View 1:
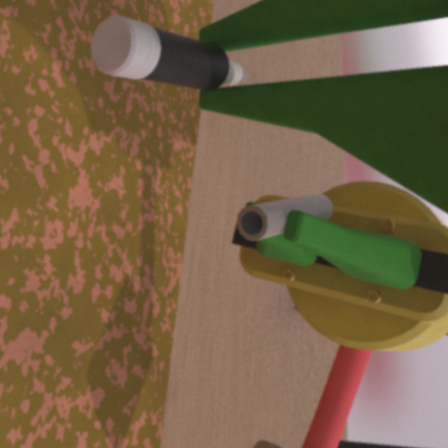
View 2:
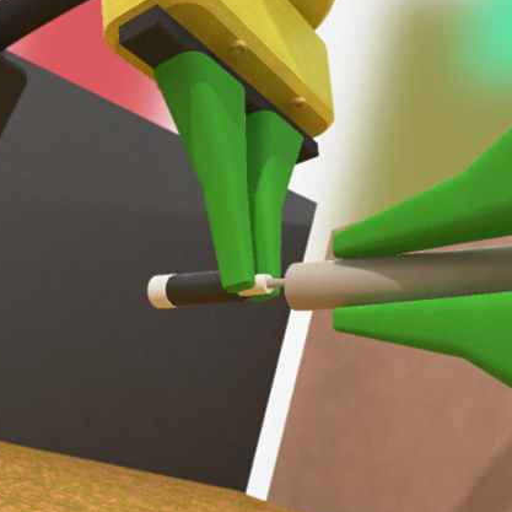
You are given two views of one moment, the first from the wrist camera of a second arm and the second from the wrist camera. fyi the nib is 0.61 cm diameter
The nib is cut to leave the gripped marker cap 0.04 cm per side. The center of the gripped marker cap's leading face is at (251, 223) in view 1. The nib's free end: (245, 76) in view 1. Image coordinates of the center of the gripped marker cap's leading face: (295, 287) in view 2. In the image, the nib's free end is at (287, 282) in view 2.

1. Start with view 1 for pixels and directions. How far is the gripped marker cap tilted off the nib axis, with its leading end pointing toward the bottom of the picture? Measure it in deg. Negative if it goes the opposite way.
+1.2

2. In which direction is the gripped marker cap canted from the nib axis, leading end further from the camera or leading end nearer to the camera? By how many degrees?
0.1° nearer

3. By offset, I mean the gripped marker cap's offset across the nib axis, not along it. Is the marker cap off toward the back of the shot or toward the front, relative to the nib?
Toward the back
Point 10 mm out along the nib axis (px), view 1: (263, 80)
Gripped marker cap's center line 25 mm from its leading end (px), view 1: (288, 214)
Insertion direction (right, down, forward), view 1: [-0.59, -0.01, -0.81]
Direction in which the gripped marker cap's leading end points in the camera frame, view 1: [-0.59, 0.01, -0.81]
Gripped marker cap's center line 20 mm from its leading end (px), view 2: (381, 282)
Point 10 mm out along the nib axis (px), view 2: (317, 279)
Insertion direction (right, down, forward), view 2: [-0.85, -0.03, 0.53]
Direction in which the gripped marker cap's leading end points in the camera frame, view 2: [-0.86, -0.03, 0.51]
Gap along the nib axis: 26.6 mm
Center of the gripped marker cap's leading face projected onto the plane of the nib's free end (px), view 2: (199, 294)
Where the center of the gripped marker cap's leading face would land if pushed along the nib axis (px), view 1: (203, 231)

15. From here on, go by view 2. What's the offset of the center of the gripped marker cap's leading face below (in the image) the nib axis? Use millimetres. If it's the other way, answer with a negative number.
+1.5

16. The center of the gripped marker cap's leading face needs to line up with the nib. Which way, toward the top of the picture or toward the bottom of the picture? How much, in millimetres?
1.5 mm up

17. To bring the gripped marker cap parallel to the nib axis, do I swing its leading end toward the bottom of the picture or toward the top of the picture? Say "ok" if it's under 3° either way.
ok
